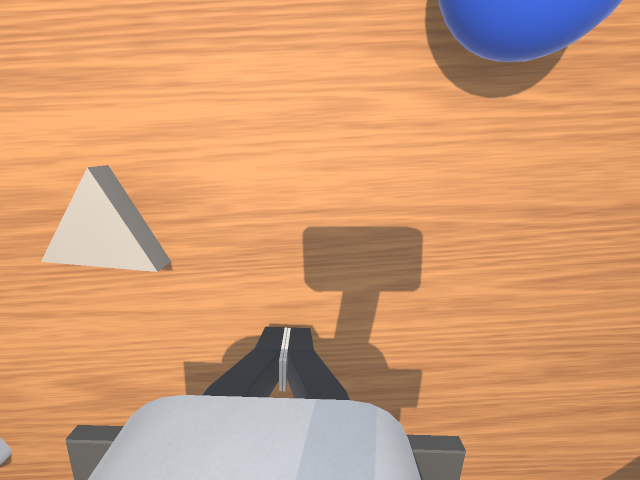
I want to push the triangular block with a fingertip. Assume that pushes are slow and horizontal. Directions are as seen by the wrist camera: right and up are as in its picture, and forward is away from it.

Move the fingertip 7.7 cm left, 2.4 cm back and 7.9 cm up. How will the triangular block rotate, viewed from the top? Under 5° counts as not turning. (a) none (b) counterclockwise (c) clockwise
b

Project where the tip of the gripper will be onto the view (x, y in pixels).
(94, 167)

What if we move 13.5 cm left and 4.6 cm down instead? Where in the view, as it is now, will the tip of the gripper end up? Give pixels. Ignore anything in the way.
(10, 436)
